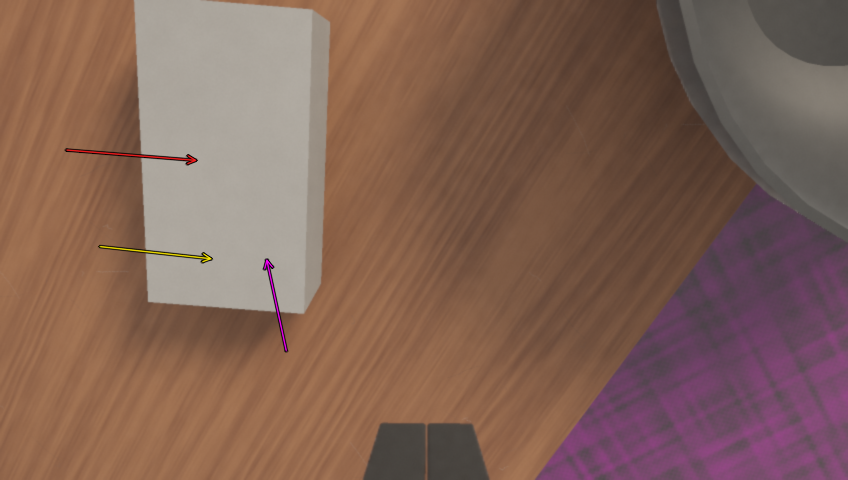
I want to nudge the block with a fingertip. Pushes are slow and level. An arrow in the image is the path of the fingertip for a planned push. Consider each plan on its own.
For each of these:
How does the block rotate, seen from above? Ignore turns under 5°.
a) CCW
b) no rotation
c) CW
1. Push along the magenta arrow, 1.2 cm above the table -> b
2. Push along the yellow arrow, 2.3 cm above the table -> a
